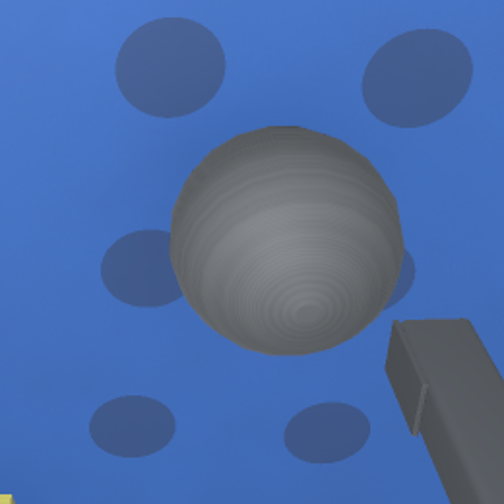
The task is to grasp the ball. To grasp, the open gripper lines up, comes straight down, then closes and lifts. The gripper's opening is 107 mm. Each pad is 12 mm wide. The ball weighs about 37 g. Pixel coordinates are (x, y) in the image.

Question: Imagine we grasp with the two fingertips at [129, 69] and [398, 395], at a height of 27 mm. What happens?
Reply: It's held firmly, and lifts cleanly.
